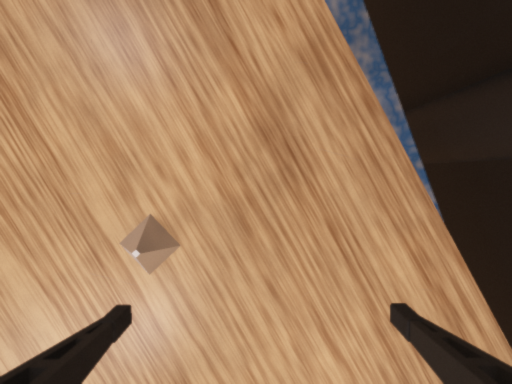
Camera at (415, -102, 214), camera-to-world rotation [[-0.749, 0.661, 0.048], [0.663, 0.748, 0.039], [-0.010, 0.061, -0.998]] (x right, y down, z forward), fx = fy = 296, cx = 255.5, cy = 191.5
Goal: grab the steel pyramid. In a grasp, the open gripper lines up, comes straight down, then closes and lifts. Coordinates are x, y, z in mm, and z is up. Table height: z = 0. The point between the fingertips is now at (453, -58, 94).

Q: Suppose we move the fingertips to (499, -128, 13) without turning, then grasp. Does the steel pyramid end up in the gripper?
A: No

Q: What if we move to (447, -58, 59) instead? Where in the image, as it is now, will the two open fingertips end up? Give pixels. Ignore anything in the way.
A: (168, 275) and (368, 274)

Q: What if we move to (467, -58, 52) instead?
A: (145, 294) and (336, 293)
